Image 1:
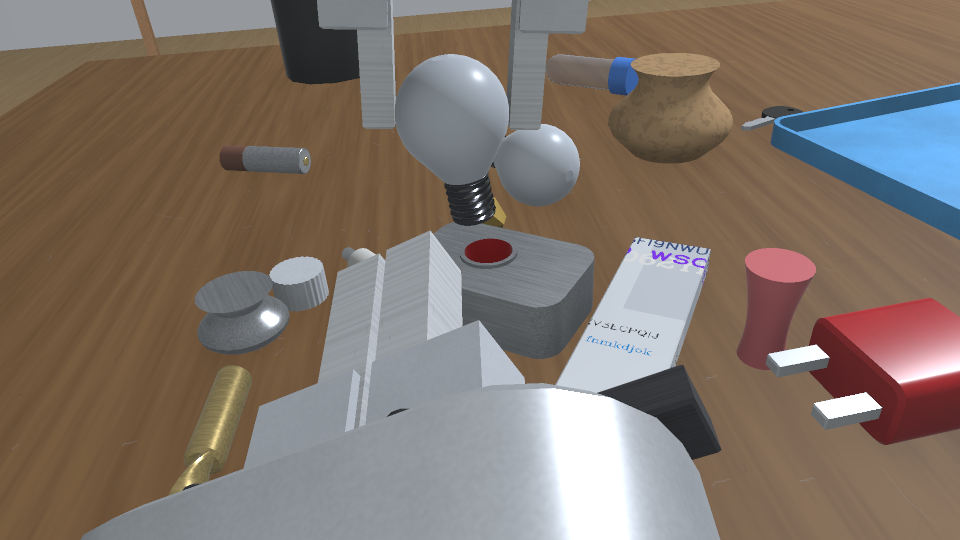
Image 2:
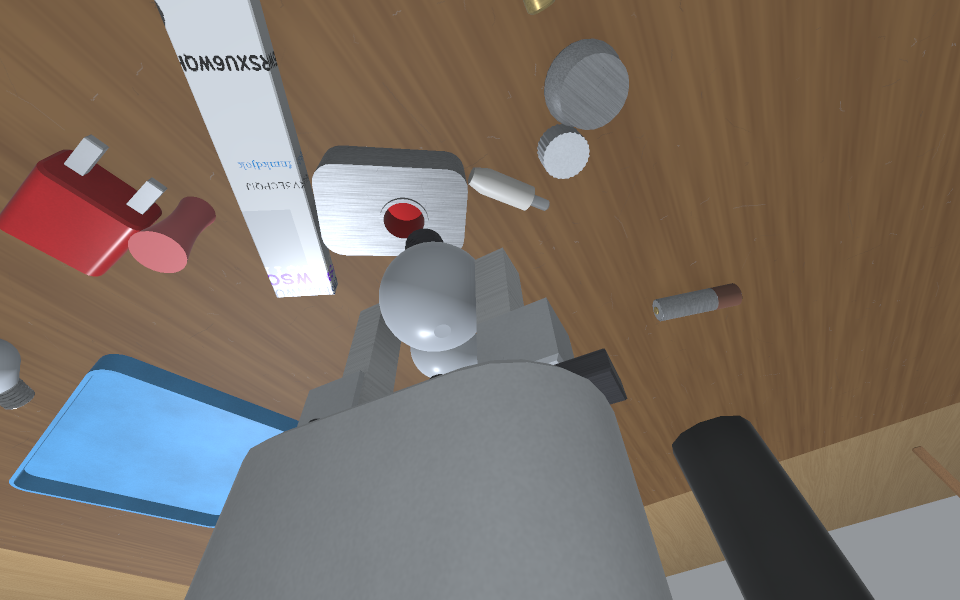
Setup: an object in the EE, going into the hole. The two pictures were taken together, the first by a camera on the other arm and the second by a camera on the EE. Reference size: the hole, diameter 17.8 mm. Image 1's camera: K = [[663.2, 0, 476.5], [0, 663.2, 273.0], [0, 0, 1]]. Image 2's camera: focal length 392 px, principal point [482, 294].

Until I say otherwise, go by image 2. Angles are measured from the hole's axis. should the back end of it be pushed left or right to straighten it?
left

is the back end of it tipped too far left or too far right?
right

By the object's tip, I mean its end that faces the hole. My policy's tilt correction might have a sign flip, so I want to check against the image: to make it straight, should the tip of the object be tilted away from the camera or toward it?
The tip should be tilted toward the camera.

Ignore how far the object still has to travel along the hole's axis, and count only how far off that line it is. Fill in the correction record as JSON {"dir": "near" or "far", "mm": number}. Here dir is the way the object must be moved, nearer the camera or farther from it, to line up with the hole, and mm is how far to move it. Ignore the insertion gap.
{"dir": "near", "mm": 5.5}

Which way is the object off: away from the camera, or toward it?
away

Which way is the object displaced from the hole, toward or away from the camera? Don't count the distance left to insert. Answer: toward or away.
away

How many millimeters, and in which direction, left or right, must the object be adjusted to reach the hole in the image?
9.0 mm, left
